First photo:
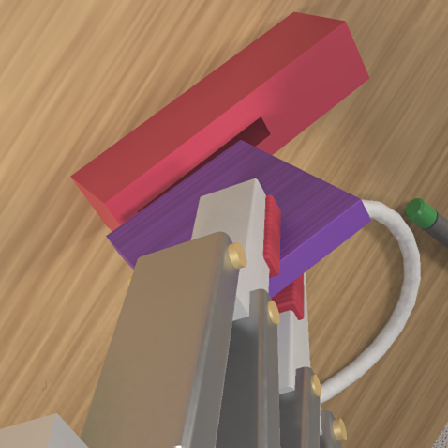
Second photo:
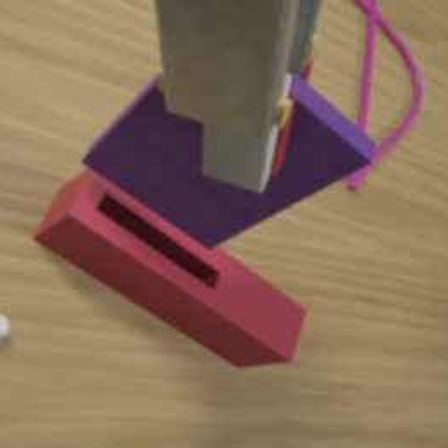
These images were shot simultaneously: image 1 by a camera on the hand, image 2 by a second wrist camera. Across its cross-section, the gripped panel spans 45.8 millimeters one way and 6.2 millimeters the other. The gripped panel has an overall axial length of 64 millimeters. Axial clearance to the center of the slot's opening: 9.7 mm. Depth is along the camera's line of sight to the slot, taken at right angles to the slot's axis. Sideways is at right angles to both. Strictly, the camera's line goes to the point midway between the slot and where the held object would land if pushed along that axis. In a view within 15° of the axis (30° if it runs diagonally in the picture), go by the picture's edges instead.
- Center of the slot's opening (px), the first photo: [206, 171]
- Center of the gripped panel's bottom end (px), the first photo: [180, 195]
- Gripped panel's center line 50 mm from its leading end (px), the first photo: [257, 252]
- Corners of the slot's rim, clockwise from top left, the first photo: [137, 211], [261, 116], [270, 134], [149, 228]
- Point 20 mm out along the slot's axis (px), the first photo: [238, 189]
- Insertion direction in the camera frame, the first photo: [-0.53, -0.32, 0.79]
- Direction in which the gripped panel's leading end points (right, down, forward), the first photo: [-0.46, -0.31, 0.83]
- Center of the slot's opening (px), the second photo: [161, 243]
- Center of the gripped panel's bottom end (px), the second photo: [151, 200]
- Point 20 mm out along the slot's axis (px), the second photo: [198, 226]
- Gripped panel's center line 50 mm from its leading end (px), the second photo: [258, 120]
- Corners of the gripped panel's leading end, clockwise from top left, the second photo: [89, 146], [214, 234], [208, 250], [80, 162]
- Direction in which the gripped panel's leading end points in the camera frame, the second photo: [-0.54, 0.27, 0.80]
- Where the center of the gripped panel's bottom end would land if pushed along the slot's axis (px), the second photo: [134, 209]
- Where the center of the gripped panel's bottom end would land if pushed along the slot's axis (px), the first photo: [165, 186]
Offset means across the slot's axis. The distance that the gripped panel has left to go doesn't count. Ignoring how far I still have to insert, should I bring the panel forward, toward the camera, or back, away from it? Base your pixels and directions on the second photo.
I should bring it back.
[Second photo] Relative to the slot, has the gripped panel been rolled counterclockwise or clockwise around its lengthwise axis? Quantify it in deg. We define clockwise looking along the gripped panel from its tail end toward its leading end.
Clockwise, 1 degree
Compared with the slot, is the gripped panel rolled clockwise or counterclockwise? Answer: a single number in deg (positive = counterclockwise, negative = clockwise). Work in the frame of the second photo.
-1
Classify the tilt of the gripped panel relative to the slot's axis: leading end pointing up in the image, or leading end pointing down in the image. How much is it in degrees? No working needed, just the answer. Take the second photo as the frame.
Down, 4 degrees
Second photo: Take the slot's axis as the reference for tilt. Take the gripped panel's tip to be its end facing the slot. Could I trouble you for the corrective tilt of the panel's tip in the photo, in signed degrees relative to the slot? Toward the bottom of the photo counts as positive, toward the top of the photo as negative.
-4°
